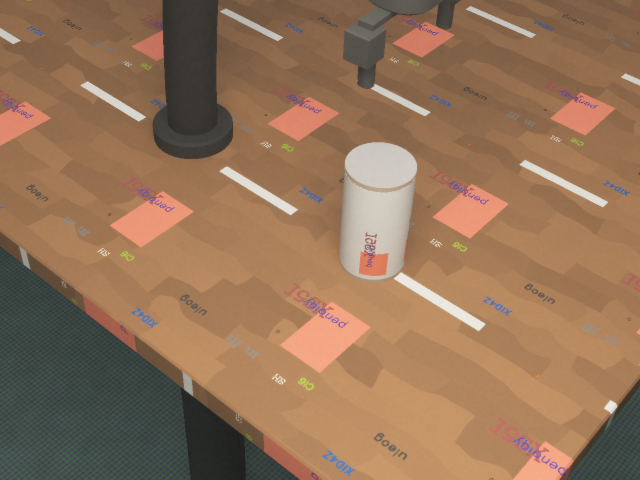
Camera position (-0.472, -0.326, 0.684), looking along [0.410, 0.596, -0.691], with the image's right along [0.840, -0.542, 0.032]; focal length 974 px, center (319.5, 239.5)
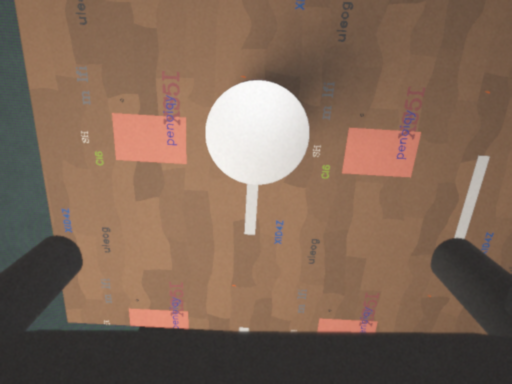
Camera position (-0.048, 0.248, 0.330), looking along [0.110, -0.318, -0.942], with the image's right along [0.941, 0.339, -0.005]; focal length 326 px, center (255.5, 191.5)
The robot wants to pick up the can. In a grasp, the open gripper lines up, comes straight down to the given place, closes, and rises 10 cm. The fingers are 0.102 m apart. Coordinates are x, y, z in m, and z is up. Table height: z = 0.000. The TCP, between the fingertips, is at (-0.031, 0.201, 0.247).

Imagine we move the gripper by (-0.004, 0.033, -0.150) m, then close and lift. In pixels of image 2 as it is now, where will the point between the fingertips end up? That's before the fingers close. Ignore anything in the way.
(267, 102)

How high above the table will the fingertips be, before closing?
0.097 m

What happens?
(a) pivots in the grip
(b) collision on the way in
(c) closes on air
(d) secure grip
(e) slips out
d

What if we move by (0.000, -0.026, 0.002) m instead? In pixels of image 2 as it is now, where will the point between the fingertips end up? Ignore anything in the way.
(228, 327)

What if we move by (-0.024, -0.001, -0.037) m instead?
(199, 191)
